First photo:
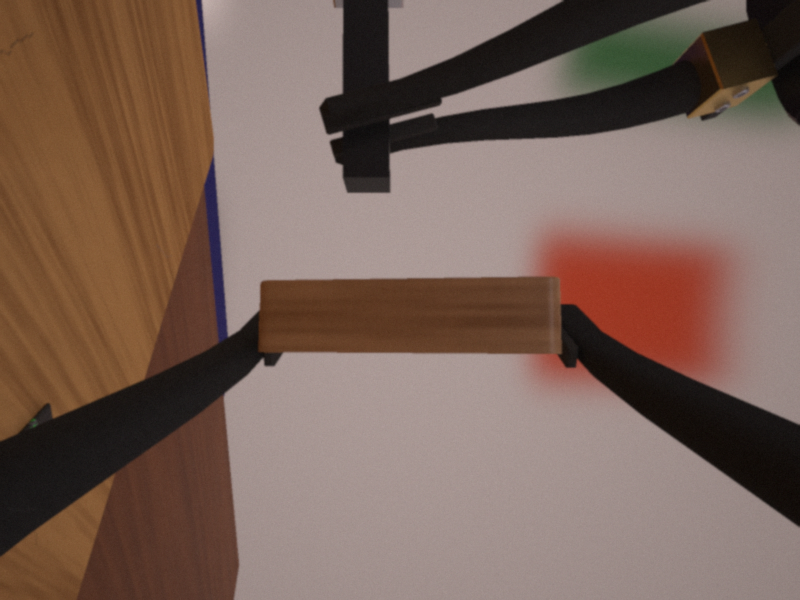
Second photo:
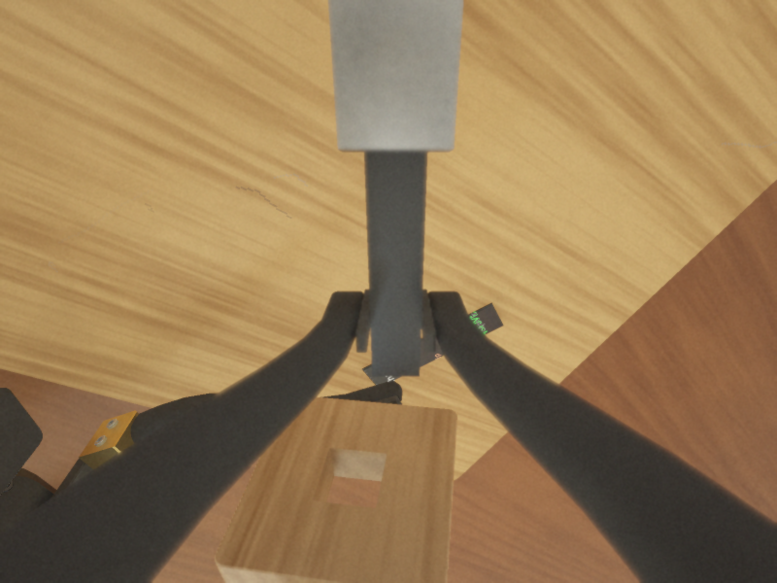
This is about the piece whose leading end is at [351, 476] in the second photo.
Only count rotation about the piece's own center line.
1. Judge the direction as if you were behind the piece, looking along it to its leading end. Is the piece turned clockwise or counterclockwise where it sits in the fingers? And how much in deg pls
Counterclockwise, 6°
